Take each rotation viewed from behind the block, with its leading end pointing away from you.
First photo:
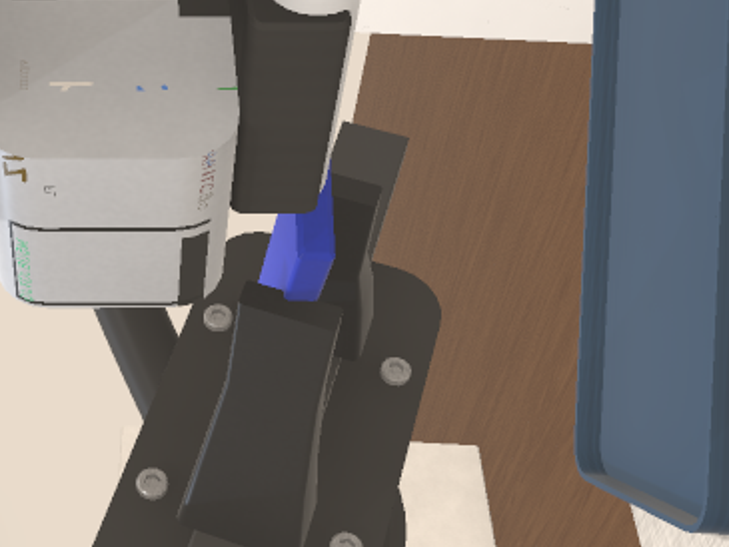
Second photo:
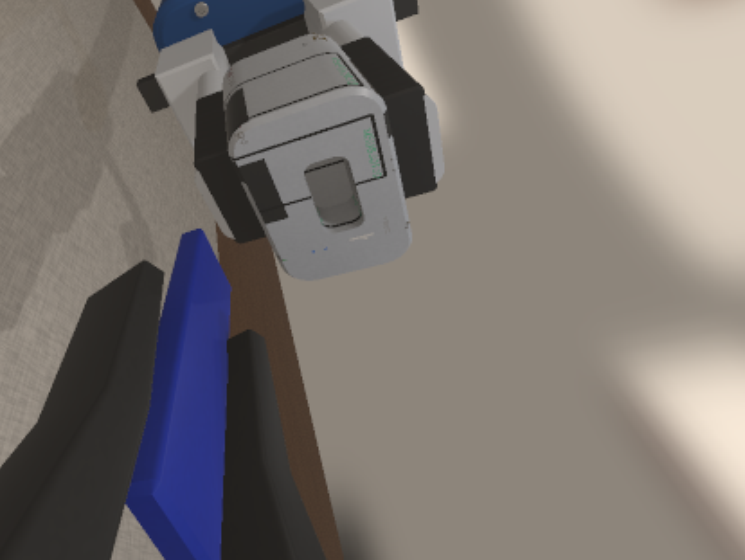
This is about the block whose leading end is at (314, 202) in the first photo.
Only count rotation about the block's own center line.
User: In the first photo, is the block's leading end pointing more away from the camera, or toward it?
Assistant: Toward
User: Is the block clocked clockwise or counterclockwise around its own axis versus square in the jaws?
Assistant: Clockwise
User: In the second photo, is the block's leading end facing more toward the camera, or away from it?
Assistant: Away
